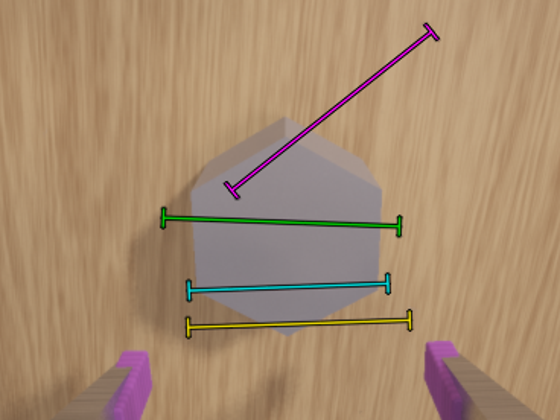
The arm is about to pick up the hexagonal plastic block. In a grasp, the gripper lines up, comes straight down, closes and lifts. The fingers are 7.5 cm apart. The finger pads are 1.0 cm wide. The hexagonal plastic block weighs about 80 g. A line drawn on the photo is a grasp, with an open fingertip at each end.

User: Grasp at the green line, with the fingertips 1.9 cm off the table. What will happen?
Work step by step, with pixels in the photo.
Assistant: Open fingertips: [163, 217] and [399, 226]
Way in: clear.
The fingers overlap it by 1.7 cm from their tips.
Width at the pads: 5.3 cm
Once gripped, the pads press on it head-on.
Weight: about 80 g
Center of mass: [286, 220], 0.1 cm horizontally from the middle of where it's gripped
The pads can hold that.
Answer: It's held firmly, and lifts cleanly.
